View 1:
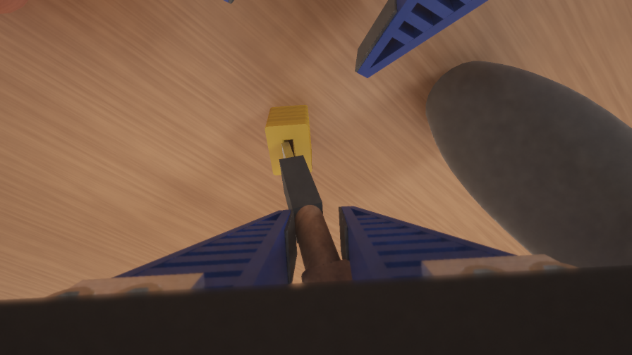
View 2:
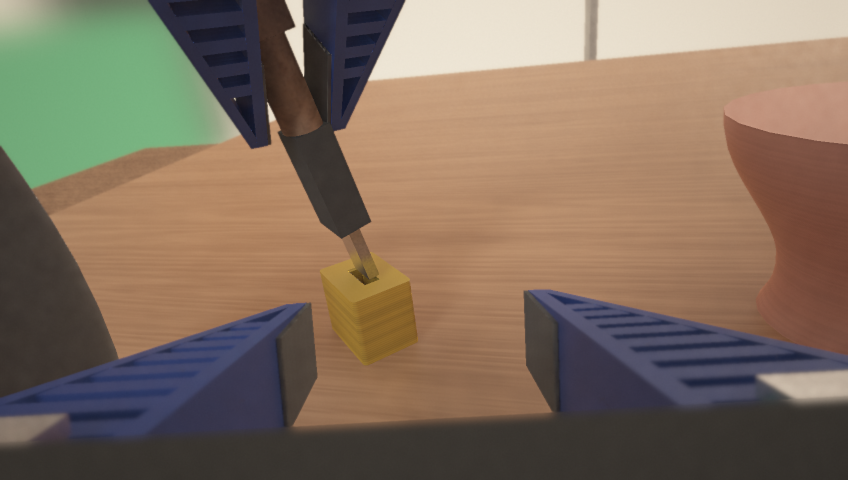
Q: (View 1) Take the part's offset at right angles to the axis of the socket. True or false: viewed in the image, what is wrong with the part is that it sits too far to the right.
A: False

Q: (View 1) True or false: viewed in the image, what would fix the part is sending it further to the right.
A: True

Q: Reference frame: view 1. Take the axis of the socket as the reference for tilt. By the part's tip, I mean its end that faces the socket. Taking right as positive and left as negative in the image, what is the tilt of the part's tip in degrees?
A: -12.6°
